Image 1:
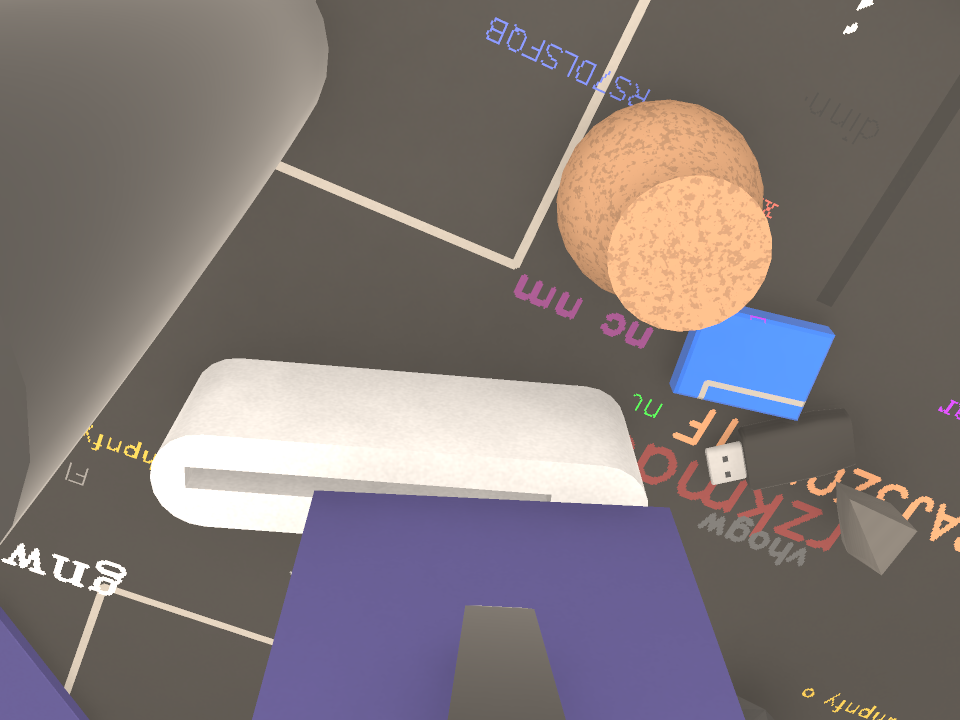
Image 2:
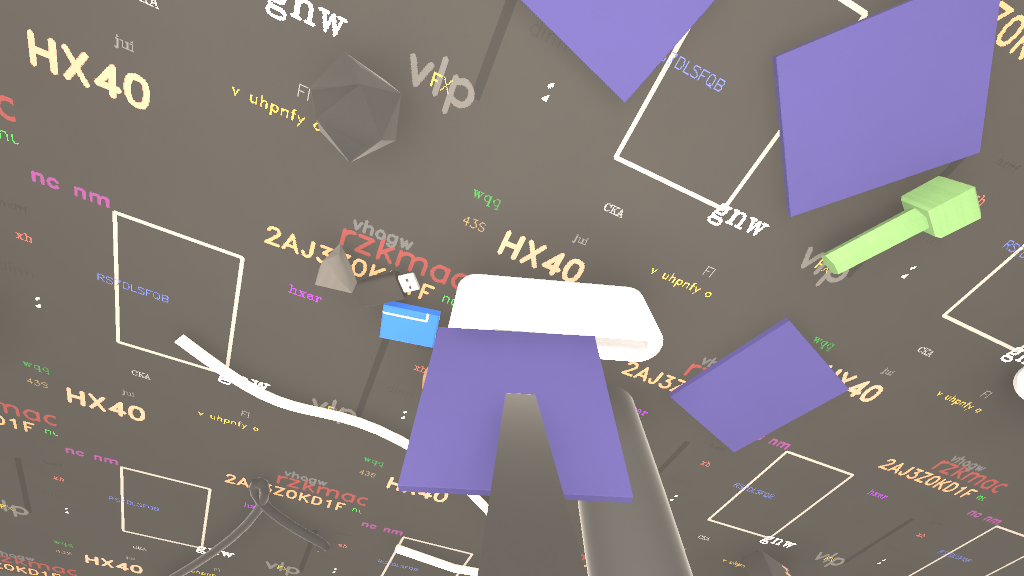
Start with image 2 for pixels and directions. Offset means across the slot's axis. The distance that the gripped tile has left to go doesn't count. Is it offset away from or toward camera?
Toward
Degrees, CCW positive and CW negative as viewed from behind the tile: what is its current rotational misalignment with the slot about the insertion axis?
2°
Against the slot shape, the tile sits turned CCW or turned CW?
CCW
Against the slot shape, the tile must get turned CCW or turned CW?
CW
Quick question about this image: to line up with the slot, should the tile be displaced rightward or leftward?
It should be displaced rightward.
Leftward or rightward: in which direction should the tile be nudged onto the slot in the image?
Rightward
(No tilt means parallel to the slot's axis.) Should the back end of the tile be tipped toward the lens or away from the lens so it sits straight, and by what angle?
Toward the lens, 2°
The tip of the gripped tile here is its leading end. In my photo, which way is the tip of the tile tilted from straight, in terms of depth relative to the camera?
Toward the camera
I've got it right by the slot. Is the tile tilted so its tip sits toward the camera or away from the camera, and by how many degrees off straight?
Tip toward the camera, 2°
